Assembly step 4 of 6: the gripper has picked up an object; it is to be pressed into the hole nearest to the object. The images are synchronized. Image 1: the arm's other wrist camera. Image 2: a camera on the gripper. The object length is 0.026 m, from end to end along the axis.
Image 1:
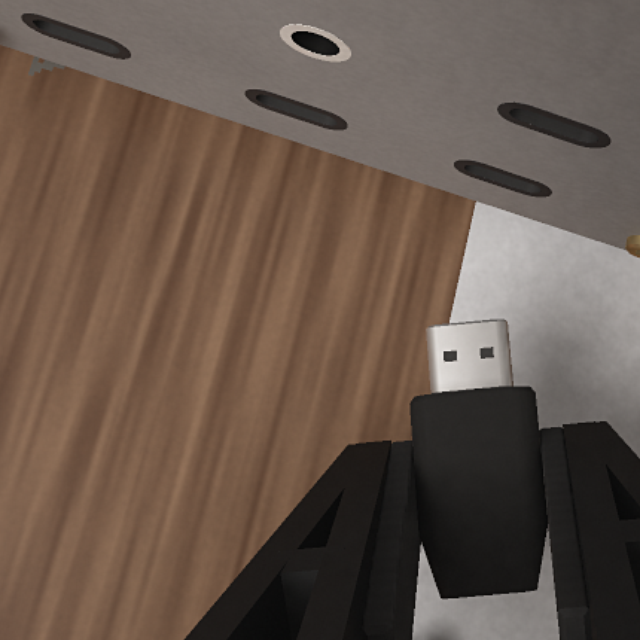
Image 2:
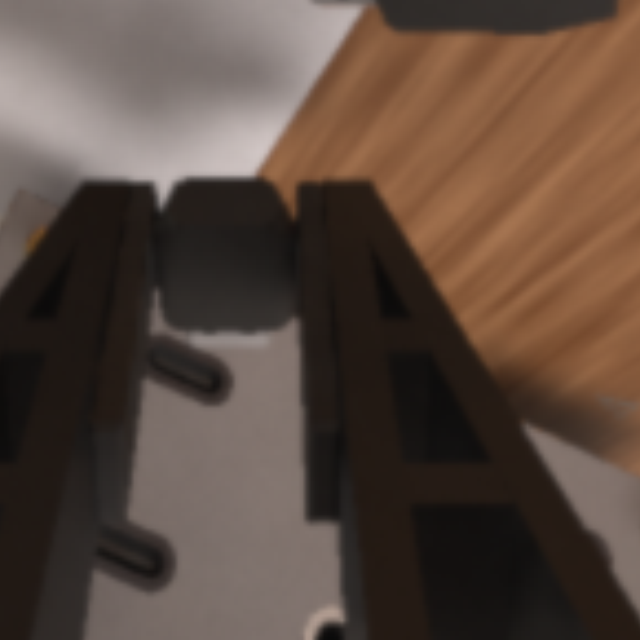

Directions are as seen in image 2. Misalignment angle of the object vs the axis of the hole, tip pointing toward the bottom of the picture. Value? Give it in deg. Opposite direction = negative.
5
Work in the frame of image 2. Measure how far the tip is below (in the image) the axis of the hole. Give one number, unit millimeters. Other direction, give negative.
1.7
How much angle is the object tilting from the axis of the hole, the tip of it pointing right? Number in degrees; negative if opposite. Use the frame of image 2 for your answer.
19
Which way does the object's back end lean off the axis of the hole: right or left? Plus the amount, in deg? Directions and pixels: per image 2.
Left, 19°
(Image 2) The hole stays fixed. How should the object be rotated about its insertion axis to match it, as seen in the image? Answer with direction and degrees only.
clockwise 17 degrees
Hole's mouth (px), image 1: [503, 178]
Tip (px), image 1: [466, 323]
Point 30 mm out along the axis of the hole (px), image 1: [428, 454]
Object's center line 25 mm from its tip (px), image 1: [488, 580]
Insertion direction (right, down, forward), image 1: [0.25, -0.92, 0.29]
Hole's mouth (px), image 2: [185, 369]
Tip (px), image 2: [229, 335]
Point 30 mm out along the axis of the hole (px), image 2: [280, 269]
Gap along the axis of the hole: 16.6 mm
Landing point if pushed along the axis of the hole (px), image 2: [180, 386]
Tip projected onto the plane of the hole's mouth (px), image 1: [506, 173]
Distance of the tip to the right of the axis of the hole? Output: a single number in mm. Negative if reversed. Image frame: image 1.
0.2
